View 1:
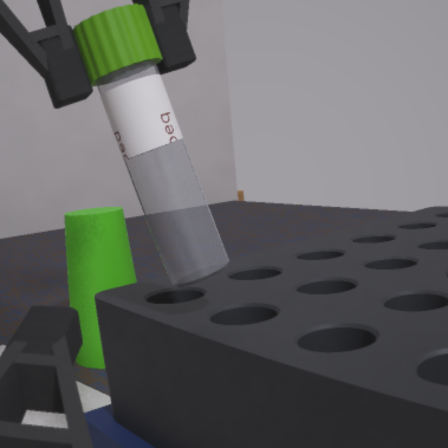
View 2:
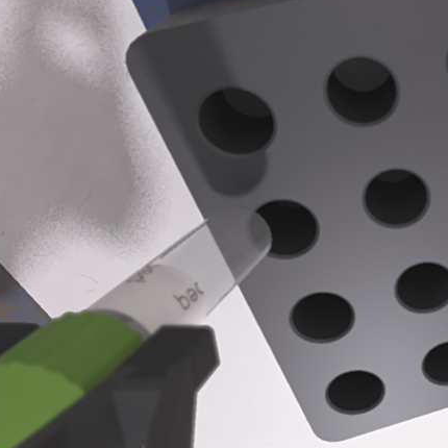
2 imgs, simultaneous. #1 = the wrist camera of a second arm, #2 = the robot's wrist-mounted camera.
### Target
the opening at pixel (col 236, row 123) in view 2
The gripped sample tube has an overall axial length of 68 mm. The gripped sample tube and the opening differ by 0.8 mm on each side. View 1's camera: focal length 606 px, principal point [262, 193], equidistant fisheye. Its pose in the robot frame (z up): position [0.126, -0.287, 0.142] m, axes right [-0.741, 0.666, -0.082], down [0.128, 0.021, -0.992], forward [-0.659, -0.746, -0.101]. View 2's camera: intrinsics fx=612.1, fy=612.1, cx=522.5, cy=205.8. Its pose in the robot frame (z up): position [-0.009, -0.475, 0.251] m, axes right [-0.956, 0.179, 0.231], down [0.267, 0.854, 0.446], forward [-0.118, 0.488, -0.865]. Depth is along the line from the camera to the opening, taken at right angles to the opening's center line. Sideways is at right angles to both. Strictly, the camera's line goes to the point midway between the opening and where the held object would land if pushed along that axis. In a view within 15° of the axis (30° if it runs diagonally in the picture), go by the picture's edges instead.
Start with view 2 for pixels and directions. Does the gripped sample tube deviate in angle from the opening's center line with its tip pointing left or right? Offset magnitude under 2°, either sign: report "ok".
right
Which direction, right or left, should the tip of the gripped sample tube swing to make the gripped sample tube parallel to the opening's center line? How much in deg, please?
15.2° left
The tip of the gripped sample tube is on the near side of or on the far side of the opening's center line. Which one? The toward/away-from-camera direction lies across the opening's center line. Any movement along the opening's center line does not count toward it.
far side
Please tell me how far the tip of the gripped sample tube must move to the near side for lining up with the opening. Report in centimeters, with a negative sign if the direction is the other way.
2.2
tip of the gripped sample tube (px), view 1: [201, 274]
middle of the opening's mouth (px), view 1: [174, 294]
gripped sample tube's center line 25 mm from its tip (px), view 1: [165, 181]
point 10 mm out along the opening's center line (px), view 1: [171, 261]
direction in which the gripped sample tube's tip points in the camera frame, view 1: [0.34, 0.93, 0.12]
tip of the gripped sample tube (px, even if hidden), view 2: [241, 233]
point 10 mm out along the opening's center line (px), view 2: [228, 137]
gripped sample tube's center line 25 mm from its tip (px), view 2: [188, 280]
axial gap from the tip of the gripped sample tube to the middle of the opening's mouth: 1.1 cm
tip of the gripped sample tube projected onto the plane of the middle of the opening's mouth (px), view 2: [247, 213]
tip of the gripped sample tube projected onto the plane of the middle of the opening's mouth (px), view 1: [205, 315]
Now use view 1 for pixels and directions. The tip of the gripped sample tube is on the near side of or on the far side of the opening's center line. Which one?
near side
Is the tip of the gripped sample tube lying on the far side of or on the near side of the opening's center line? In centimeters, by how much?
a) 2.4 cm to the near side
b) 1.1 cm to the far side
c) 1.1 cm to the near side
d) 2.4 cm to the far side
a
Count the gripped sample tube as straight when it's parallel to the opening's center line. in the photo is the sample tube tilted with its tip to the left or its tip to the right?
right
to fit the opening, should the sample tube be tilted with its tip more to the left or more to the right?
left
